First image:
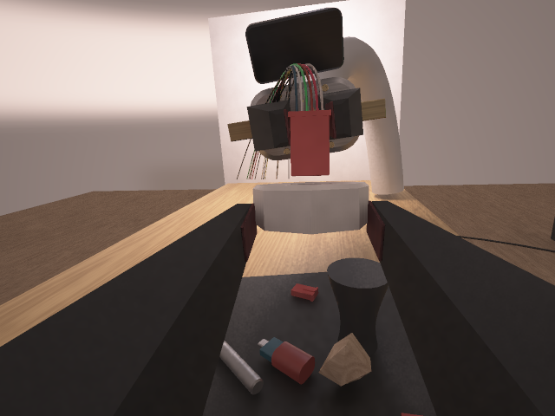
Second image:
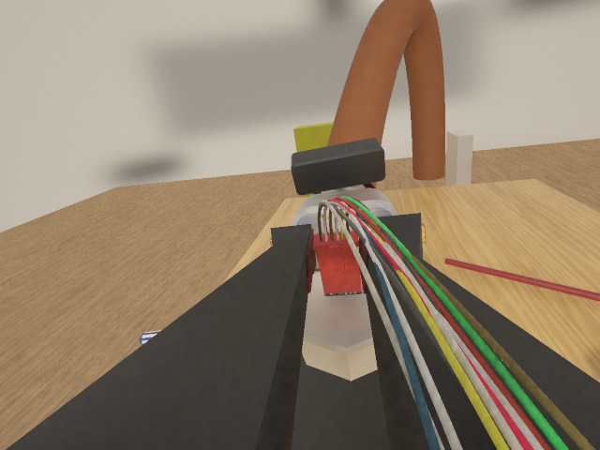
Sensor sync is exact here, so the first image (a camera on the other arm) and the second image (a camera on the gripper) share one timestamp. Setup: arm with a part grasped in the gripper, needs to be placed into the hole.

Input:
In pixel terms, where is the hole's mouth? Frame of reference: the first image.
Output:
(310, 183)
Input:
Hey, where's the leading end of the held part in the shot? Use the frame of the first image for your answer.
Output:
(310, 175)
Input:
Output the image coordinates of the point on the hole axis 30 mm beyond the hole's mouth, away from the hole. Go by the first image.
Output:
(309, 105)
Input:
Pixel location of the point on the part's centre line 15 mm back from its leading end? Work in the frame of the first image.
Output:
(309, 137)
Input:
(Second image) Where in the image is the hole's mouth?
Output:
(342, 289)
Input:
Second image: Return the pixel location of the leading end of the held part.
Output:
(342, 287)
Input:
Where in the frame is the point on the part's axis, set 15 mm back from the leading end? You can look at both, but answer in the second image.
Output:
(338, 258)
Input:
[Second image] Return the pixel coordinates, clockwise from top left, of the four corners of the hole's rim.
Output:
(324, 284), (361, 281), (362, 294), (324, 296)
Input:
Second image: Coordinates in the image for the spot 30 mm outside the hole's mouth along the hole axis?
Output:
(334, 229)
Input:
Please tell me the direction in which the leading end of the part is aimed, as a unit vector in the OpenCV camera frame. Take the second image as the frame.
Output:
[0.18, 0.84, 0.51]
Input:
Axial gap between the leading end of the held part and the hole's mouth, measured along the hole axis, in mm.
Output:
3.2 mm
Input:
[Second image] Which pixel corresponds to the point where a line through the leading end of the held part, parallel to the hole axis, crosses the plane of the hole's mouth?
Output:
(343, 293)
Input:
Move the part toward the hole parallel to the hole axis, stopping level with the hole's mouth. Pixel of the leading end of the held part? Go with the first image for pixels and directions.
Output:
(310, 183)
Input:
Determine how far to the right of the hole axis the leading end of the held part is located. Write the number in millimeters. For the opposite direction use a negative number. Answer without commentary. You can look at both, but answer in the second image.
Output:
+0.1
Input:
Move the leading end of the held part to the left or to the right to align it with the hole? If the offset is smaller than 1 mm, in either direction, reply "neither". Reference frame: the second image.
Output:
neither
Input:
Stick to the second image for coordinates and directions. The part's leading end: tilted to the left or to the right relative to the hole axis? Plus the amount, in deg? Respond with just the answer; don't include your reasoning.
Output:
1 degree right
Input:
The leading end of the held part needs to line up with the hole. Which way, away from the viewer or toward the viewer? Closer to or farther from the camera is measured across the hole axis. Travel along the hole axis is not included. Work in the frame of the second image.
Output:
away
